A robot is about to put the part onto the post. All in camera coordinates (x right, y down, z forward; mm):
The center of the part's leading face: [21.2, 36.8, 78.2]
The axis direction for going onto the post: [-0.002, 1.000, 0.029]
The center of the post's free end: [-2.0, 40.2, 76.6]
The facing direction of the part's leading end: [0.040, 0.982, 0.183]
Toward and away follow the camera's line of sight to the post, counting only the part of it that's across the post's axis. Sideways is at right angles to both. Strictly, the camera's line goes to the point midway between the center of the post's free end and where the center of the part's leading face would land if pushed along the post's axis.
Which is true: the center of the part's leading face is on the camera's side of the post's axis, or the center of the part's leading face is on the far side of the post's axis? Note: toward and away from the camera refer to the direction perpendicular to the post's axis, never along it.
Far side

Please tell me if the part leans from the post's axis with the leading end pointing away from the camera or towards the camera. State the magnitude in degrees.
9.1° away

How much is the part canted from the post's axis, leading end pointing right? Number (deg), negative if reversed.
1.3

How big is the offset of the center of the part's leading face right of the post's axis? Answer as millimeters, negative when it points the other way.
22.9
